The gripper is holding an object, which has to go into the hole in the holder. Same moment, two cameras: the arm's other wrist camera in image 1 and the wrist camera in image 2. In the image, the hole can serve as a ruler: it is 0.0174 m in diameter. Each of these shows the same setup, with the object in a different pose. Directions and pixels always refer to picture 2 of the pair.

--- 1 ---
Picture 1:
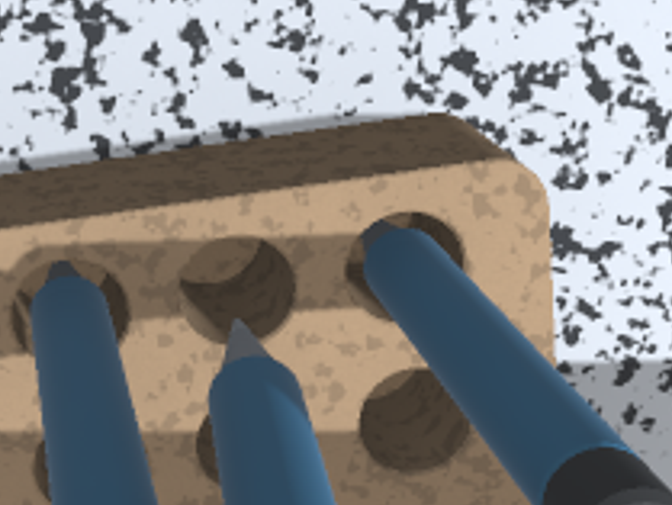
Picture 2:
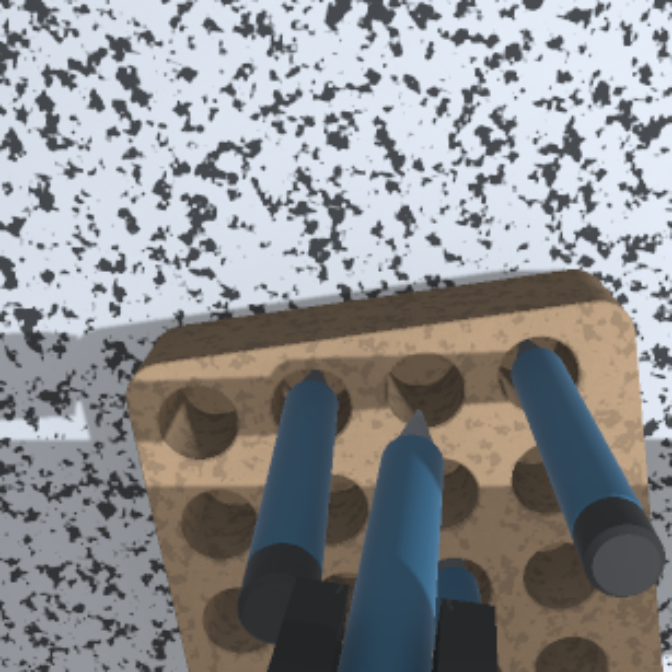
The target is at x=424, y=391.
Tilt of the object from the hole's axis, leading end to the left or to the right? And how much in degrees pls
right, 5°

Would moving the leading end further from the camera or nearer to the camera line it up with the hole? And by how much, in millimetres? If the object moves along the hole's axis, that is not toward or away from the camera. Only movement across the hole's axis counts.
nearer, 0.7 mm
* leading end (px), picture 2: x=419, y=411

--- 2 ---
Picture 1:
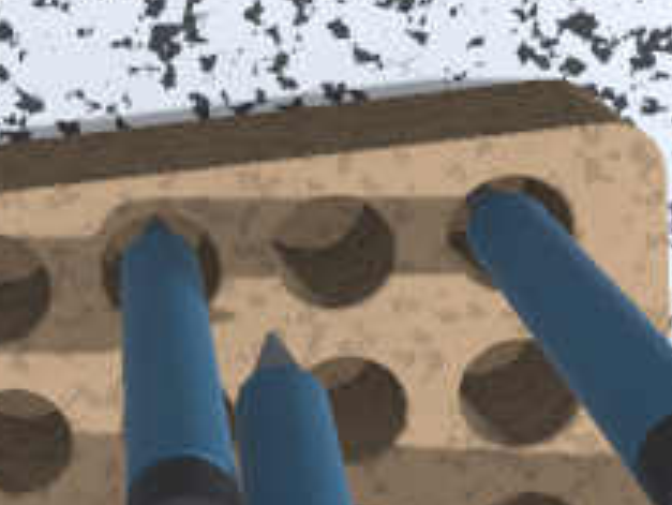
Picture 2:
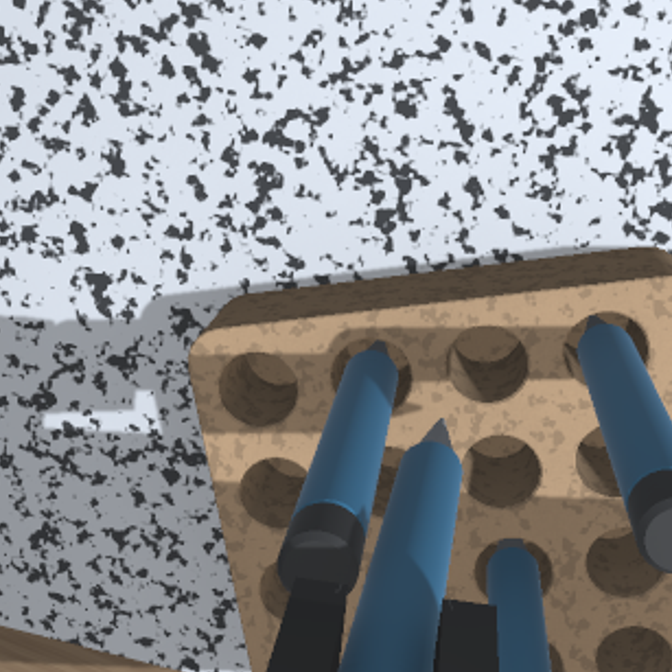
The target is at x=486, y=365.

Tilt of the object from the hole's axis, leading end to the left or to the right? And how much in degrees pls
right, 3°

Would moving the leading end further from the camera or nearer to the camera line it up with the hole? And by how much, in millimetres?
nearer, 9.8 mm
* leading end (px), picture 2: x=441, y=420

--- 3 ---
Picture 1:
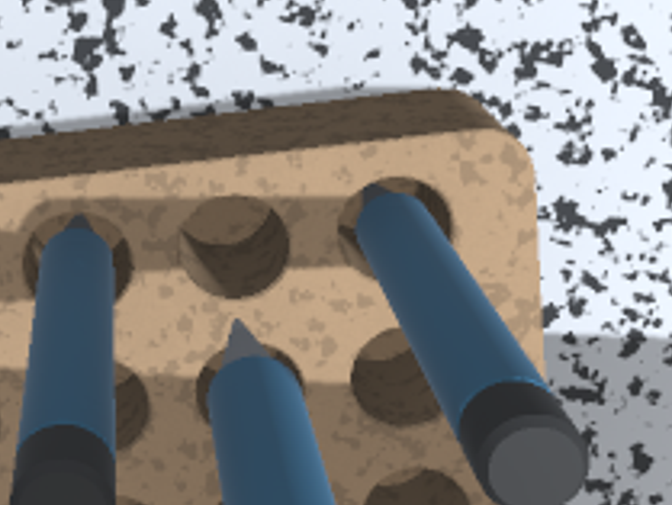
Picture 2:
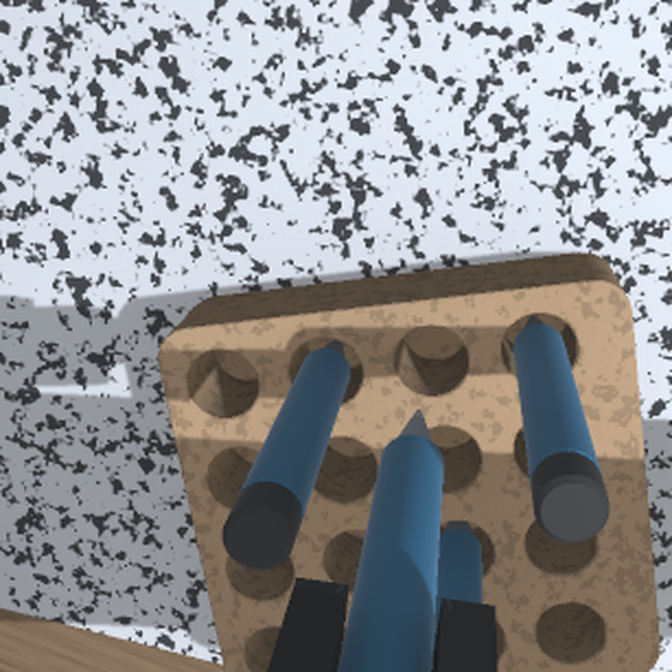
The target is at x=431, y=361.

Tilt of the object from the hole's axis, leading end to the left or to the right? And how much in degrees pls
0°

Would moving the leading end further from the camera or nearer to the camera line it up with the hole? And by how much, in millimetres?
nearer, 2.4 mm
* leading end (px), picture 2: x=418, y=412
